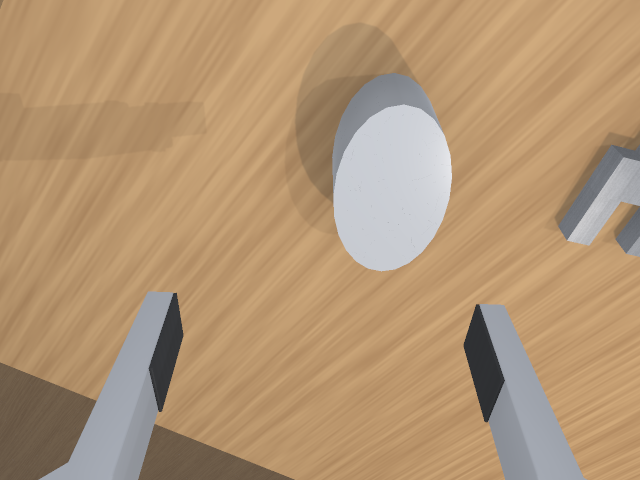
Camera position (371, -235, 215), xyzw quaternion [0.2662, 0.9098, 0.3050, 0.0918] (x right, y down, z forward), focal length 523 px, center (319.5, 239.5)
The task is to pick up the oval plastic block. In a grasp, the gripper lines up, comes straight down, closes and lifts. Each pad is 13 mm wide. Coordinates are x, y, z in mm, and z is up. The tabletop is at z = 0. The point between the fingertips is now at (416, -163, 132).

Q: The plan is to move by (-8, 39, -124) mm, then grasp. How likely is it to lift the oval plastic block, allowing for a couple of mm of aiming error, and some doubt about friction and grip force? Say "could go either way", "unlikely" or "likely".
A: likely

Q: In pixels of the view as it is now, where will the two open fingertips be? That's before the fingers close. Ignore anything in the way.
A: (313, 159) and (458, 166)

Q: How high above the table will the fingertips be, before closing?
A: 8 mm
